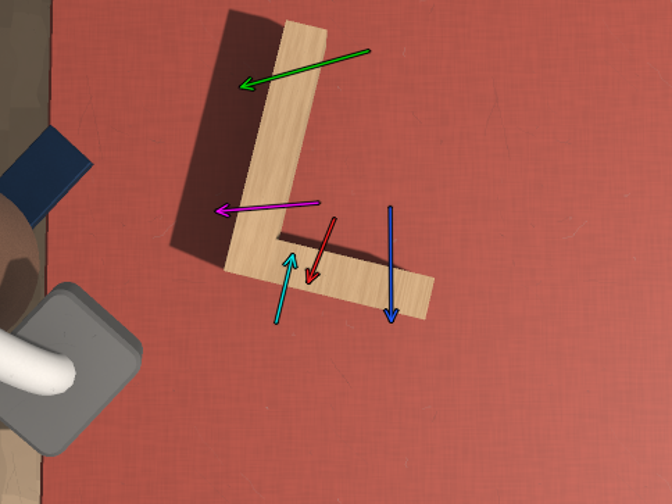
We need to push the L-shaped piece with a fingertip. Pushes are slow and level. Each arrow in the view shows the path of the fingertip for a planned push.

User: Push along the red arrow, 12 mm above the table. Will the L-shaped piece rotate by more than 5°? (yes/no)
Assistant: yes
